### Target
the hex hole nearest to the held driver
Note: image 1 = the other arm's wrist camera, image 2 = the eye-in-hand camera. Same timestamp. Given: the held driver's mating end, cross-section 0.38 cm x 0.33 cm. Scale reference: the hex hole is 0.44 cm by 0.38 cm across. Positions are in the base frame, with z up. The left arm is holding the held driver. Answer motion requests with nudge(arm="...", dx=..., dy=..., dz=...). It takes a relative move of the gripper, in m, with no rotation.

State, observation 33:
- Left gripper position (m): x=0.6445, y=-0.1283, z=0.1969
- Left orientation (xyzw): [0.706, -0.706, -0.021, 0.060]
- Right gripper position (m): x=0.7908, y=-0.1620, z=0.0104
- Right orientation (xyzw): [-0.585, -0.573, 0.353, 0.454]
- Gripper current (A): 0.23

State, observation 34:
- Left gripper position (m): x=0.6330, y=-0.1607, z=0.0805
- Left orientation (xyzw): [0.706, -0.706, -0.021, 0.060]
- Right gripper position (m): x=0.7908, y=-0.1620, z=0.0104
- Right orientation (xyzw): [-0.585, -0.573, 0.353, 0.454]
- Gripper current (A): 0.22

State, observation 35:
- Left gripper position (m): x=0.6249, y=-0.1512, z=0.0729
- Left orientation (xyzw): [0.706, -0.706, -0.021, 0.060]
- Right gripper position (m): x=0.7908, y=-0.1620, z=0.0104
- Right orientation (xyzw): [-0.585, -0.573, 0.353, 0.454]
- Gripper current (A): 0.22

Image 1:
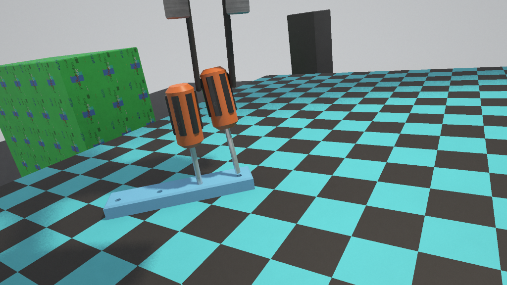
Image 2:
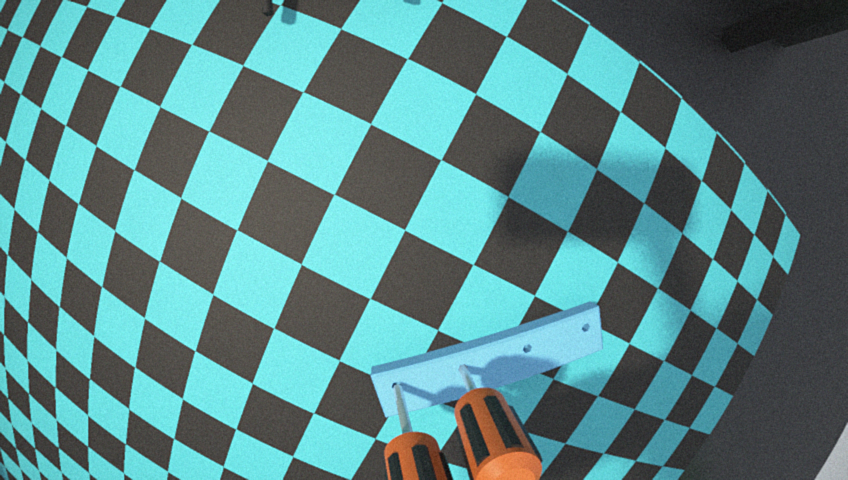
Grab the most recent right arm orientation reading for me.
[-0.585, -0.573, 0.353, 0.454]

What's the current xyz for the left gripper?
x=0.6249, y=-0.1512, z=0.0729

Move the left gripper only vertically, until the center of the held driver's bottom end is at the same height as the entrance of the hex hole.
nudge(arm="left", dx=0.0000, dy=0.0000, dz=-0.0024)

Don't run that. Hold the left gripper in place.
nudge(arm="left", dx=0.0000, dy=0.0000, dz=0.0000)
